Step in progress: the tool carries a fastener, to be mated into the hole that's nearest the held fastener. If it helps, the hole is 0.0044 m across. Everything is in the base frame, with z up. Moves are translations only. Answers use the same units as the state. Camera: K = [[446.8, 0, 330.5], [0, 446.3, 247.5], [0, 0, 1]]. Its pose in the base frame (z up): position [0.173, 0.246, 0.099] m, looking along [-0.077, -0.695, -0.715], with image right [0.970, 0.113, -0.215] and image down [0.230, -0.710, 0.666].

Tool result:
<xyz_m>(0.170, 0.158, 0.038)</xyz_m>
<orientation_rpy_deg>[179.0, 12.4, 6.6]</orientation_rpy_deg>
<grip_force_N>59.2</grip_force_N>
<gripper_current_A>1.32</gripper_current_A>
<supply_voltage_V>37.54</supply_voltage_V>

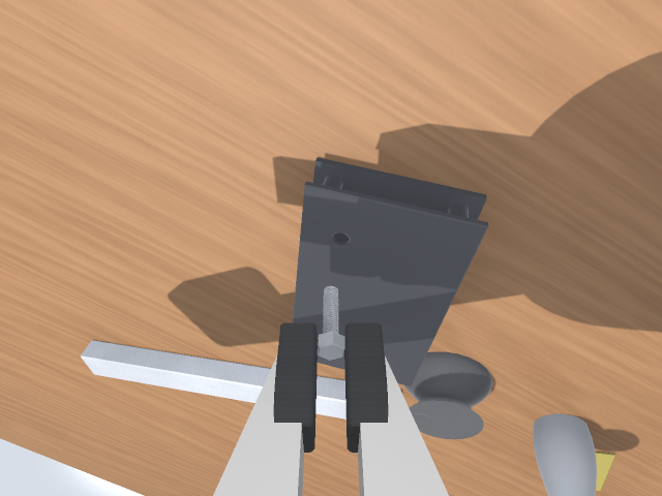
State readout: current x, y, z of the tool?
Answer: (0.170, 0.158, 0.038)
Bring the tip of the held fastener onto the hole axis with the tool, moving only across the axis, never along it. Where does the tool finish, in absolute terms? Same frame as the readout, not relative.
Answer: (0.169, 0.169, 0.038)
